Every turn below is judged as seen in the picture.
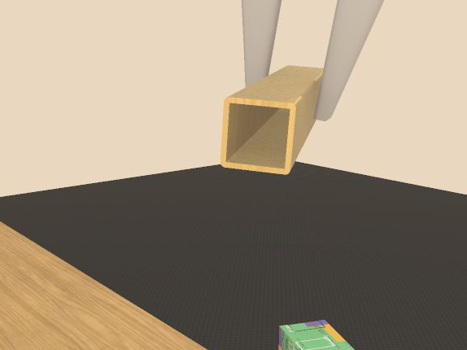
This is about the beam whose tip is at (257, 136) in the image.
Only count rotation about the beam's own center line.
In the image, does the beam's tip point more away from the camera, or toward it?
toward
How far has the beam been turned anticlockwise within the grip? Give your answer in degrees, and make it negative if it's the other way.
6
